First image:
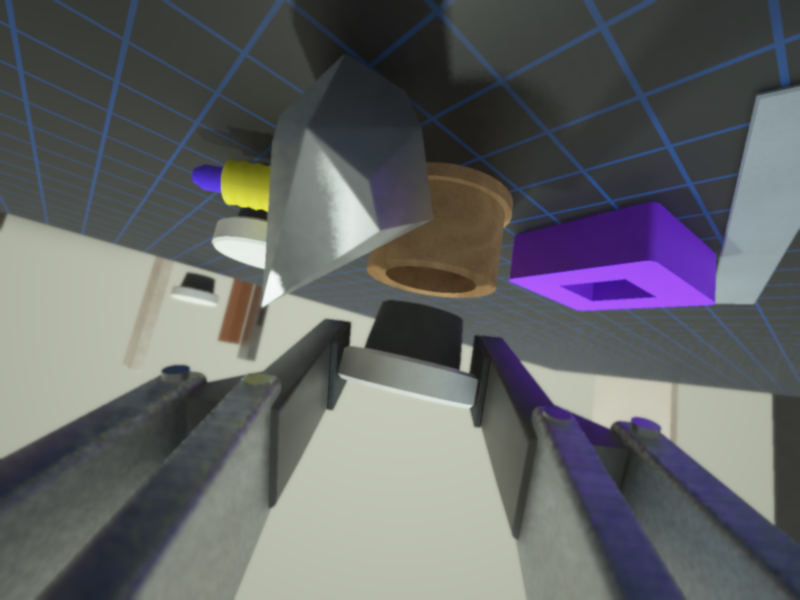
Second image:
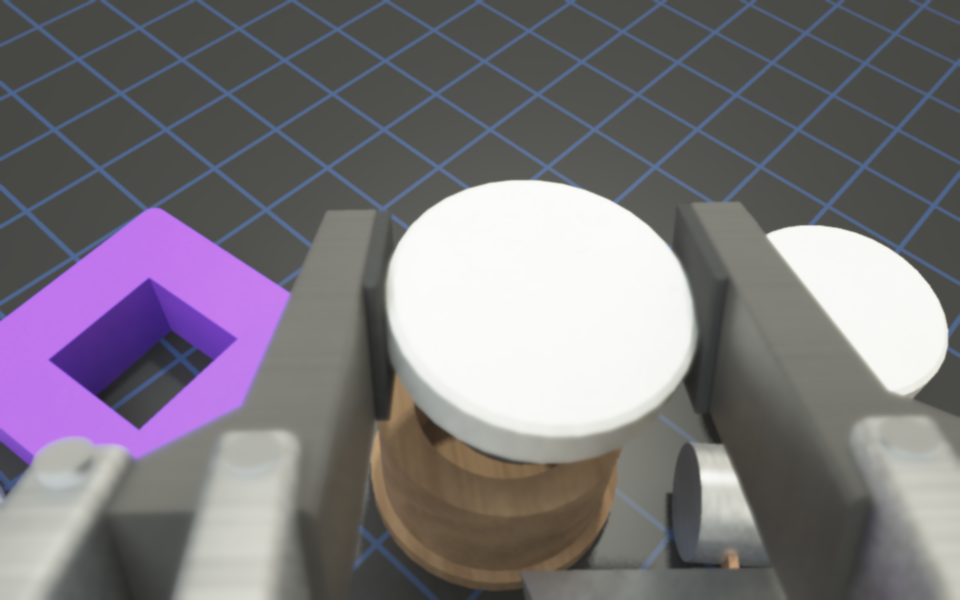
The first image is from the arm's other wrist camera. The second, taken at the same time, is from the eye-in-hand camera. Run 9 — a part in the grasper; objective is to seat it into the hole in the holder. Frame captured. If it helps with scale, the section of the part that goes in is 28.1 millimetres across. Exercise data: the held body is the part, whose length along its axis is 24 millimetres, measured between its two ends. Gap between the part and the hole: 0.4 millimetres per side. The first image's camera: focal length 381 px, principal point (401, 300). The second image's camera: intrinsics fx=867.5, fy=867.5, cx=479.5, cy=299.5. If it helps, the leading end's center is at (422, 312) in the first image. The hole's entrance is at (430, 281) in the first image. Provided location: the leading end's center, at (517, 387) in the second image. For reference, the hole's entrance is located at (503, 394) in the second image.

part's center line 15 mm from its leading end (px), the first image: (410, 361)
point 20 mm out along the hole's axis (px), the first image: (420, 343)
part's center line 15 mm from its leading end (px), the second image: (533, 329)
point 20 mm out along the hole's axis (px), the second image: (513, 324)
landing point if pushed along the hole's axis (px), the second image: (511, 423)
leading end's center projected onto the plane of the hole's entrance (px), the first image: (427, 276)

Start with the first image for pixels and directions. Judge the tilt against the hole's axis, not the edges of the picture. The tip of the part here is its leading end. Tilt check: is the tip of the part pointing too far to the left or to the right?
right

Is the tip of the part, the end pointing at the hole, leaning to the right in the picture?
Yes

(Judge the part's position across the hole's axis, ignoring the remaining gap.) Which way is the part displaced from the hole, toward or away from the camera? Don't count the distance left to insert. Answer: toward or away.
toward

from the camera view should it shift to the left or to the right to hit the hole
to the right

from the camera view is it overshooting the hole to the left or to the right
to the left
